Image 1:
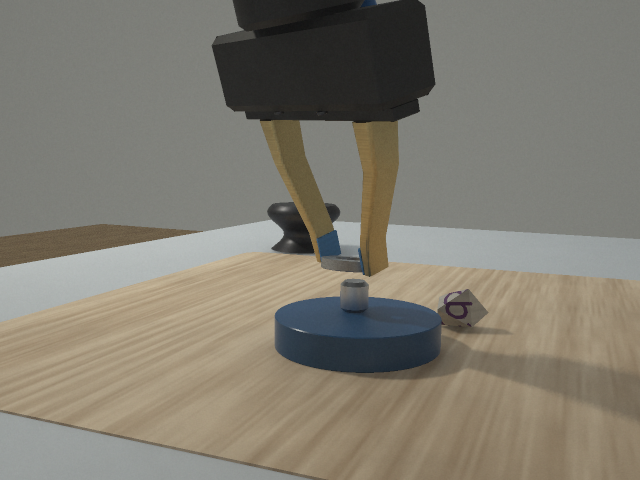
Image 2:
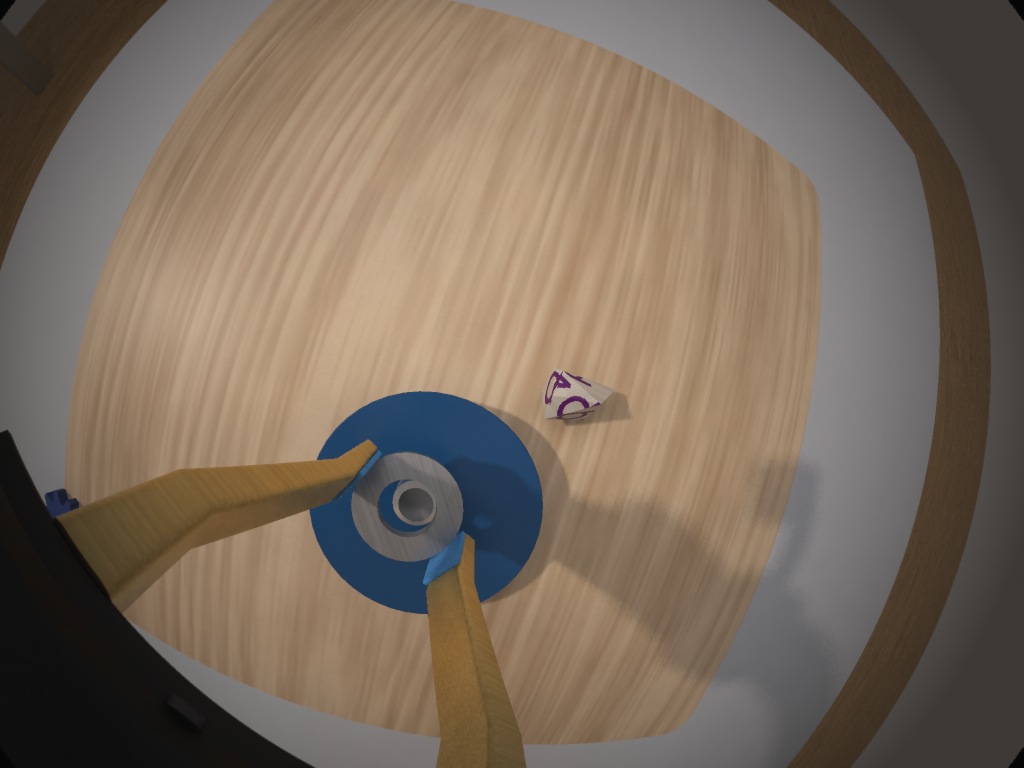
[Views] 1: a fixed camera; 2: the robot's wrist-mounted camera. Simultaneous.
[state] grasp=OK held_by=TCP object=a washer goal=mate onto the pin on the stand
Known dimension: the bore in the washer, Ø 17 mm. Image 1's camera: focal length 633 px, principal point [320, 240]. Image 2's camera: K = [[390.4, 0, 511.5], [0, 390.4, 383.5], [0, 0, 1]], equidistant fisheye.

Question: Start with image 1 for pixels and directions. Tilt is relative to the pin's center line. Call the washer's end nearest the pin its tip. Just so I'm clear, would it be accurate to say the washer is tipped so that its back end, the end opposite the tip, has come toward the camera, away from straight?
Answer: No
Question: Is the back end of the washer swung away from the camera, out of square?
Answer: Yes
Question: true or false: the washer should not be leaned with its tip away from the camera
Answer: false
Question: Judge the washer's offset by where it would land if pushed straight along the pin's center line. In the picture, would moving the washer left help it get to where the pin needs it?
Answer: No
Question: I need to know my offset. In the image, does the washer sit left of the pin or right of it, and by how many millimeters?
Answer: Left of it, 2 mm
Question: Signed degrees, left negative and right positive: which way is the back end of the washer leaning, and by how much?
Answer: +2°
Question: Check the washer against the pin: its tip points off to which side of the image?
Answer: Left
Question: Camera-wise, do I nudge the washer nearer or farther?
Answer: nearer
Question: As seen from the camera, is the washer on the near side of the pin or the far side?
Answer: far
